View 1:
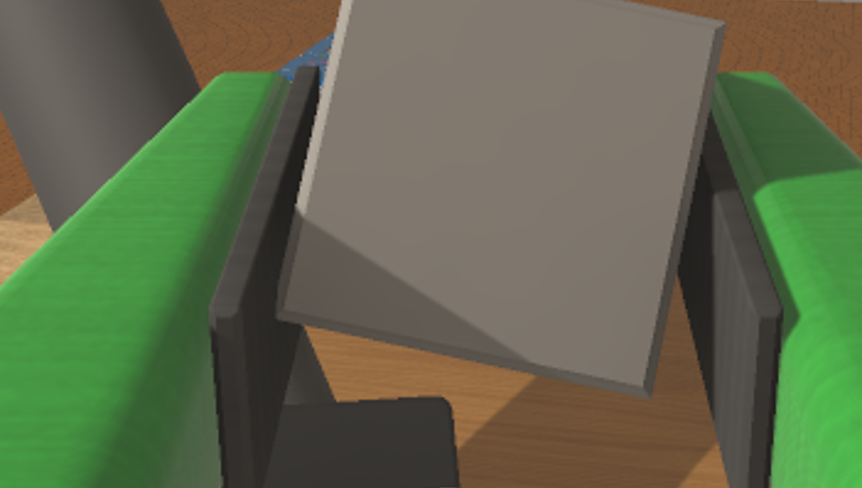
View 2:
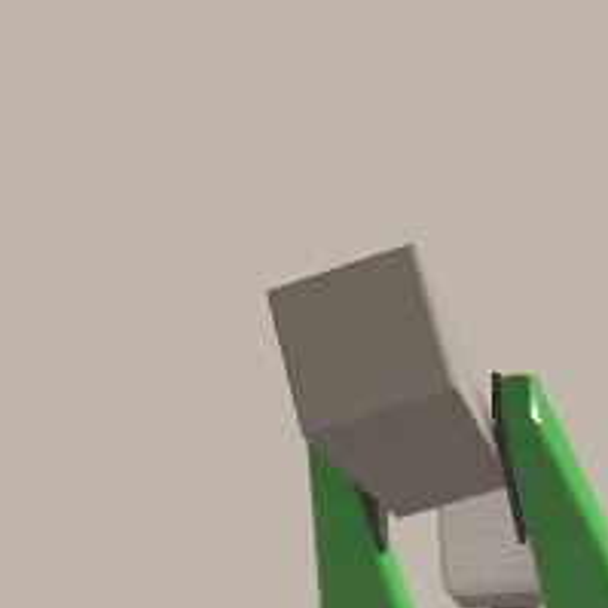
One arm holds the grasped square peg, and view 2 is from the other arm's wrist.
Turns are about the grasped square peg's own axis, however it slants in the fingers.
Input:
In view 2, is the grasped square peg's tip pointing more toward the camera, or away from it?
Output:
toward
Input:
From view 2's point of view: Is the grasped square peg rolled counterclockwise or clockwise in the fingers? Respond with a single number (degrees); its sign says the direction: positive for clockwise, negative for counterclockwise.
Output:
-12
